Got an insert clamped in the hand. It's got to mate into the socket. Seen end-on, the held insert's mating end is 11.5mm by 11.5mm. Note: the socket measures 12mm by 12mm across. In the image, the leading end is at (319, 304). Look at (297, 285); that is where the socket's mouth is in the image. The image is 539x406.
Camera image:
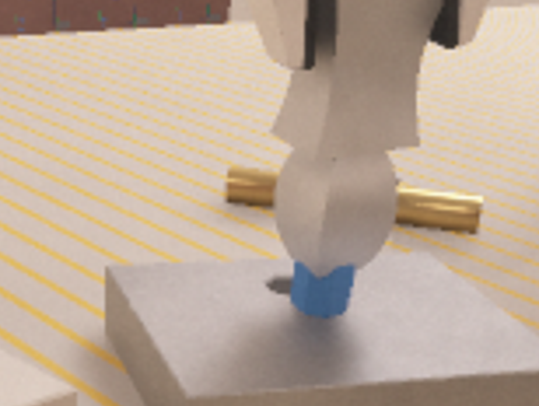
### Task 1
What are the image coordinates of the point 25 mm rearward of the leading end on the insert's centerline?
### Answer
(338, 183)
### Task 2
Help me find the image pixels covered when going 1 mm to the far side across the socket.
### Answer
1.7
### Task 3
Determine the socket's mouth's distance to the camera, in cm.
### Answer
24.7 cm
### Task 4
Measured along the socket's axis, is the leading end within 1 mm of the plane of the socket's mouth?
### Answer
yes
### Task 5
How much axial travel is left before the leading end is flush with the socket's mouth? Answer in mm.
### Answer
1 mm
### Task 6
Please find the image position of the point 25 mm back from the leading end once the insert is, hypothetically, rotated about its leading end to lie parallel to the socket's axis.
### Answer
(333, 178)
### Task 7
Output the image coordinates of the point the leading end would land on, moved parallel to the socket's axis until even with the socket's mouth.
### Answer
(319, 308)
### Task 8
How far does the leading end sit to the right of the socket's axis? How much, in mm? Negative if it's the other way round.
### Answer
5
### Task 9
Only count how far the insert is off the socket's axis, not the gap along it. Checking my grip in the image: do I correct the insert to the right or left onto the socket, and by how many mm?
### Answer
Left, 5 mm
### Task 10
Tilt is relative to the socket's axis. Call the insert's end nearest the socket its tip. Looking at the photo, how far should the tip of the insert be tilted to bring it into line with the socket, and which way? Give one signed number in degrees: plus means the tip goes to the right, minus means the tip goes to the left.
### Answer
2°
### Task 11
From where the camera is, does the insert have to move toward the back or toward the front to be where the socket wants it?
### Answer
back
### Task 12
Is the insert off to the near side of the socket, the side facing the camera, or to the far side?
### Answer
near
